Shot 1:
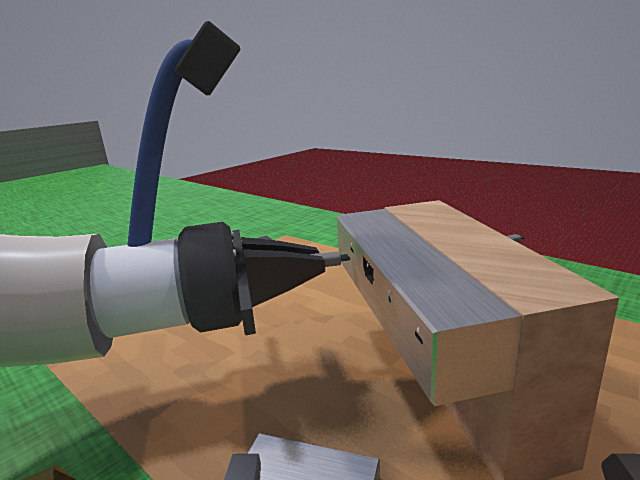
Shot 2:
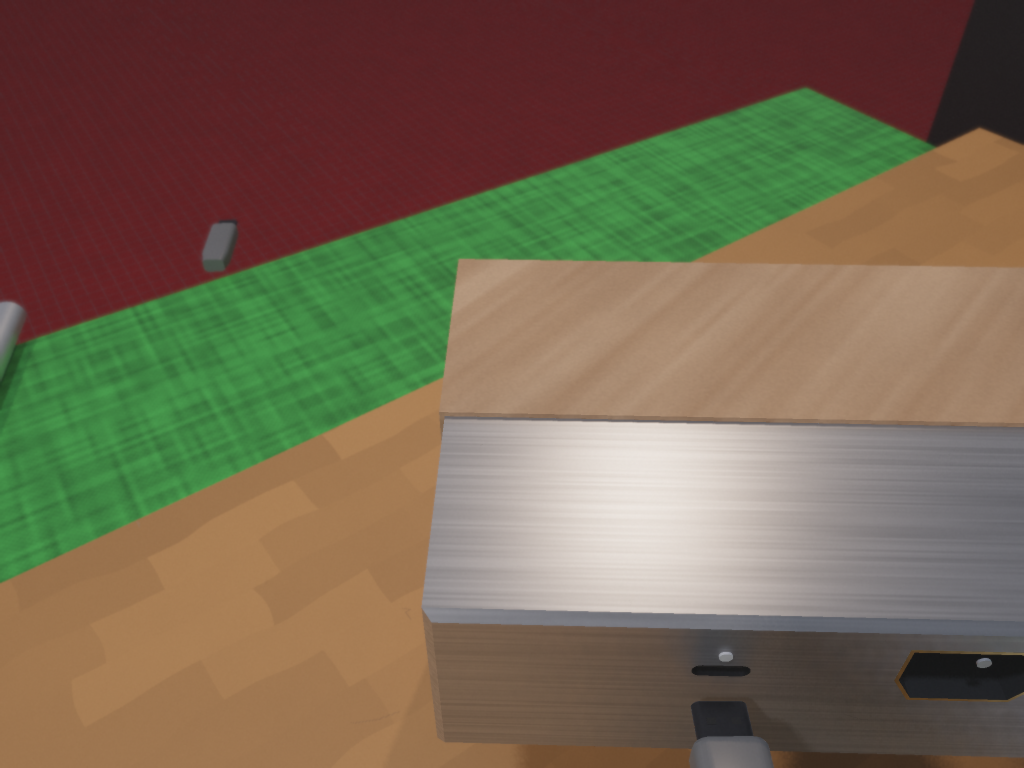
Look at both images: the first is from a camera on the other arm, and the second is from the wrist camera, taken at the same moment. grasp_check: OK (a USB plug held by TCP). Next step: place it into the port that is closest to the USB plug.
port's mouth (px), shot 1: (352, 249)
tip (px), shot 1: (348, 257)
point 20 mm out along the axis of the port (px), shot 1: (324, 254)
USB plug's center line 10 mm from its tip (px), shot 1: (334, 258)
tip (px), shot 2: (718, 704)
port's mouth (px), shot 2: (720, 670)
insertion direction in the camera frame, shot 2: [0.03, -0.67, 0.74]
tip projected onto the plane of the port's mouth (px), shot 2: (715, 688)
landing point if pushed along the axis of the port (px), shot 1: (352, 256)
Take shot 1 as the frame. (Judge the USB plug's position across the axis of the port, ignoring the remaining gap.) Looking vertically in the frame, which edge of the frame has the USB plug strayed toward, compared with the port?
The bottom edge
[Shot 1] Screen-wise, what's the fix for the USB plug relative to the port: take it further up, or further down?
Take it further up on the screen.
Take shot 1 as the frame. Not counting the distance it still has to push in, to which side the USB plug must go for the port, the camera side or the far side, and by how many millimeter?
To the camera side, 2.0 mm.
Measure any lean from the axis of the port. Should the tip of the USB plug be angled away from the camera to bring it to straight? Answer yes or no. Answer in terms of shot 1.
no
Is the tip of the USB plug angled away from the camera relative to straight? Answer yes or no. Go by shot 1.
yes
